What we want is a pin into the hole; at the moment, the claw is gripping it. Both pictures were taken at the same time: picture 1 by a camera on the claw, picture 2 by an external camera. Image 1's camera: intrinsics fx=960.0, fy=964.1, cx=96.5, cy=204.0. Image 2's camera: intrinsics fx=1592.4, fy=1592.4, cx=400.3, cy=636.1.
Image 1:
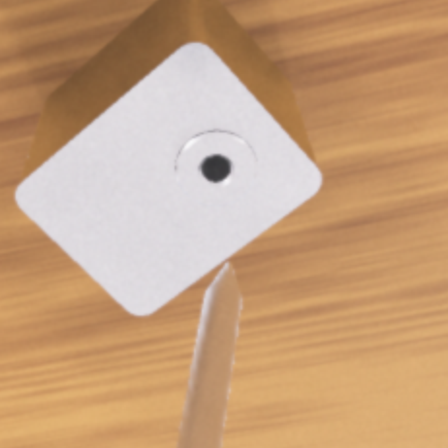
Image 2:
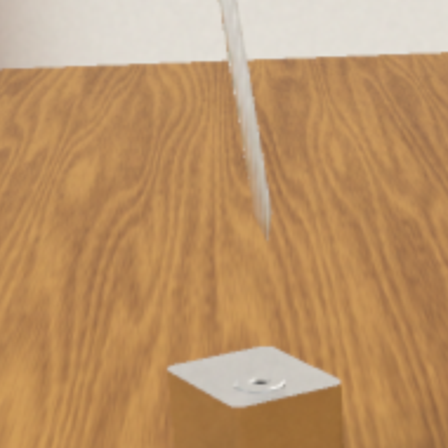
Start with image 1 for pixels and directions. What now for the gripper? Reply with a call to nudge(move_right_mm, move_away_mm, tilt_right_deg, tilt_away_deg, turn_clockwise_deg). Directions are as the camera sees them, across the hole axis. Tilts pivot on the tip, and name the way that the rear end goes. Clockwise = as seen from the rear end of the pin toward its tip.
nudge(-0.4, 4.1, 10, -7, 0)
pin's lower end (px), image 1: (229, 263)
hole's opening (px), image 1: (216, 170)
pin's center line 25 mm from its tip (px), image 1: (202, 422)
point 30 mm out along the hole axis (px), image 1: (226, 272)
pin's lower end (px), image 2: (267, 241)
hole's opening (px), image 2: (260, 381)
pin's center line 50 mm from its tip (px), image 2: (230, 19)
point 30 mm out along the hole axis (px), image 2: (252, 261)
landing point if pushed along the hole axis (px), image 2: (276, 381)
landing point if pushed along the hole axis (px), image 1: (216, 146)

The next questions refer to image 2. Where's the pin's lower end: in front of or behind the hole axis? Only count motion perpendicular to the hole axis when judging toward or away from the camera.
in front

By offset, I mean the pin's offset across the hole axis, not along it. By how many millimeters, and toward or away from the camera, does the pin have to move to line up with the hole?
0.9 mm away from the camera.
